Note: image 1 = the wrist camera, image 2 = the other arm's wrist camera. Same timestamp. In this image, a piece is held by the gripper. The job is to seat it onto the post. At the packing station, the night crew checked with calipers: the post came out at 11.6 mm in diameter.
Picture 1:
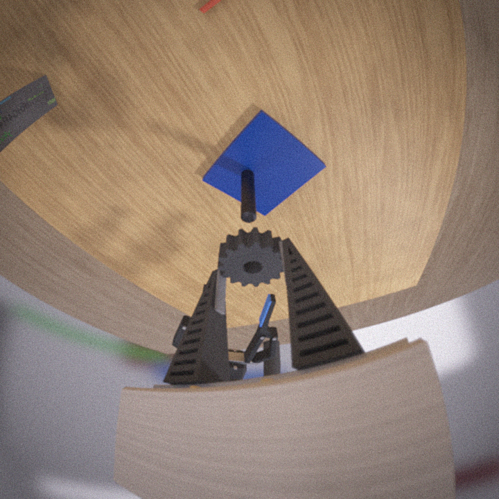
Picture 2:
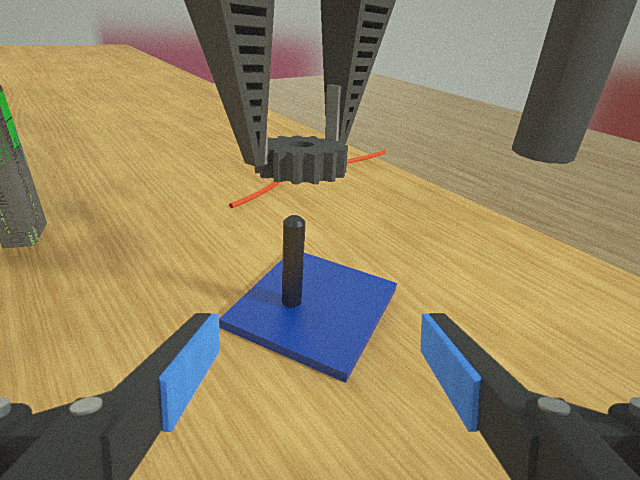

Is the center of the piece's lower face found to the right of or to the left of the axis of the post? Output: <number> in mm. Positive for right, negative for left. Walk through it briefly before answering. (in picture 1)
Leading end at (252, 252), post at (248, 219)
Gap along the axis ≈ 26.6 mm
Pushed straight on, it lands at (251, 221)
Its miss has a component of 2.3 px right
Scale that way ≈ 1.41 px/mm
Offset = 2.3 / 1.41 = 1.6 mm
So: 1.6
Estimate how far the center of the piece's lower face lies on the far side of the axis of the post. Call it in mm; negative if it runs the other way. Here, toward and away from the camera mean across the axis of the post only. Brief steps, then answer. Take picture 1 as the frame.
Picture 1: leading end at (252, 252), post at (248, 219)
Picture 2: leading end at (300, 171), post at (294, 218)
Let g be the gap along the axis, d the offset away from picture 1's camera, and s the offset to the right in picture 1
s ≈ 1.6 mm
In picture 1 it looks 21.0 mm out along the axis: 0.72 g + 0.69 d = 21.0
In picture 2 it looks 22.3 mm out along the axis: 0.88 g - 0.47 d + 0.1 s = 22.3
Solving: g = 26.6 mm, d = 2.7 mm
So: 2.7
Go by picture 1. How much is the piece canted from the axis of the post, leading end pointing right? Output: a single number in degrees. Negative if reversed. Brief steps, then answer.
Leading end at (252, 252)
10 mm back along its center line: (252, 264)
If it were straight, that would be at (252, 265)
The difference has a component of 0.1 px right
At about 1.62 px/mm, that's 0.1 / 1.62 = 0.1 mm
Its back end leans asin(0.1 / 10) = 1° that way, so its leading end points left
So: -1
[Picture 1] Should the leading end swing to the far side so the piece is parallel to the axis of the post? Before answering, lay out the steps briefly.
Leading end at (252, 252)
10 mm back along its center line: (252, 264)
If it were straight, that would be at (252, 265)
The difference has a component of 1.1 px to the near side
At about 0.87 px/mm, that's 1.1 / 0.87 = 1.3 mm
Its back end leans asin(1.3 / 10) = 7° that way, so its leading end points to the far side
So: No
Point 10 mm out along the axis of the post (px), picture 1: (248, 230)
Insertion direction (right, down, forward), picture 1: [-0.02, -0.81, 0.59]
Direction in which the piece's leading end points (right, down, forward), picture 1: [-0.02, -0.73, 0.68]
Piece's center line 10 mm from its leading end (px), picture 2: (301, 150)
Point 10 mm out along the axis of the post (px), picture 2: (295, 200)
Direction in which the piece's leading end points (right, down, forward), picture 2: [-0.04, 0.91, 0.42]
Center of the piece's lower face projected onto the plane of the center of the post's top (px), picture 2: (298, 220)
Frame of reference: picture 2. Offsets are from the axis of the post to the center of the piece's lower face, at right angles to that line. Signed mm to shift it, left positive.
2.1 mm
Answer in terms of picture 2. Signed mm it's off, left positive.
-2.1 mm
